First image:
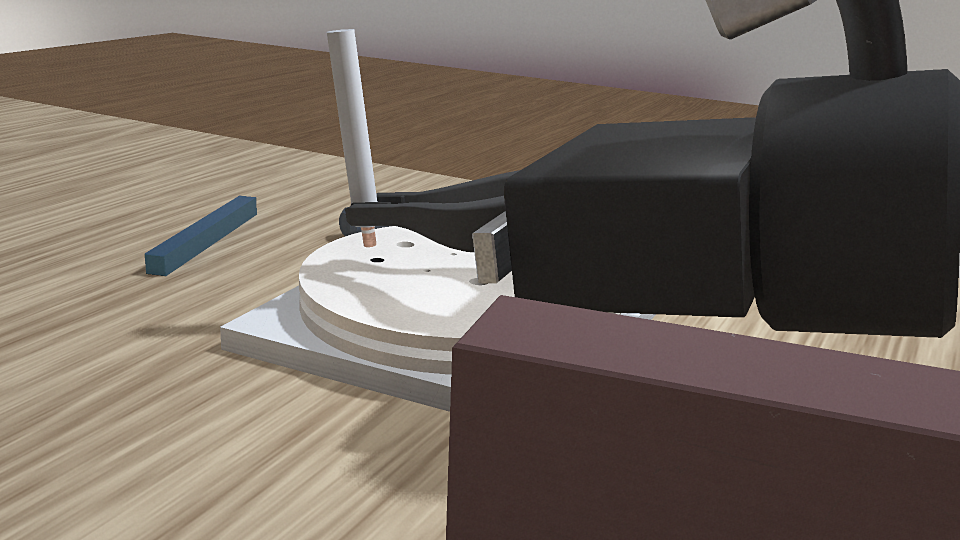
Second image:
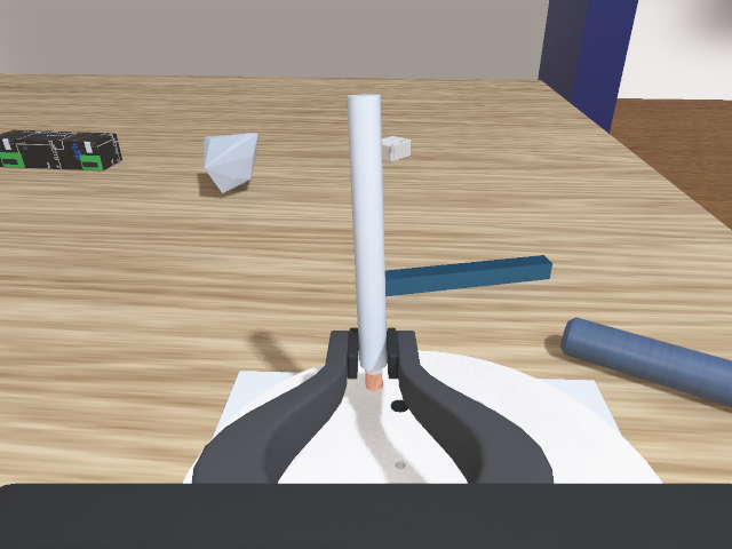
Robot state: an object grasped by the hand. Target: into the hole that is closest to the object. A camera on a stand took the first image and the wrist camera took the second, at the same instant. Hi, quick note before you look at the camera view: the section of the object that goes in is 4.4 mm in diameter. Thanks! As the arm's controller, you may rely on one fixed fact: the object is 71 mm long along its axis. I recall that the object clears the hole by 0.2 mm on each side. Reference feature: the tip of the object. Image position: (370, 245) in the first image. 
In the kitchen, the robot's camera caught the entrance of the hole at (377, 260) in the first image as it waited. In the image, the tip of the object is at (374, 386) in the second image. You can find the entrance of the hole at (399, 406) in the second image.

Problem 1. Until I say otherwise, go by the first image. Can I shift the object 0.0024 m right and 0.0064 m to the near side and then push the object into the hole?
Not yet. That move goes the wrong way. Swing the object's tail end 8° right and 2° to the near side, pivoting on its tip. Shift the object 0.0024 m right and 0.0064 m to the far side. Then guide it straight in.

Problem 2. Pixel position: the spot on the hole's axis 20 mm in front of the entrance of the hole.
(377, 204)

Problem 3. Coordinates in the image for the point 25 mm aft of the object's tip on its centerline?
(360, 172)

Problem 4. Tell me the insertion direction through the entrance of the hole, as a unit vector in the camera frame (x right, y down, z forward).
[-0.04, 0.94, 0.35]

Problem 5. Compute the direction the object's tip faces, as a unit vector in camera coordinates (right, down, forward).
[0.10, 0.94, 0.32]

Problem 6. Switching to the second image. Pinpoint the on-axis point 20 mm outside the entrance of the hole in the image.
(401, 344)

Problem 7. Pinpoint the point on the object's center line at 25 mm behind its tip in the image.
(371, 297)

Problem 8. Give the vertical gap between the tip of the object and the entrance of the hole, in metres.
0.0076

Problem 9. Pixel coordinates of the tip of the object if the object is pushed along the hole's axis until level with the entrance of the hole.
(374, 408)

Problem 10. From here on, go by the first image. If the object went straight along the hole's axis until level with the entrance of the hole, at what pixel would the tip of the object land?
(370, 266)
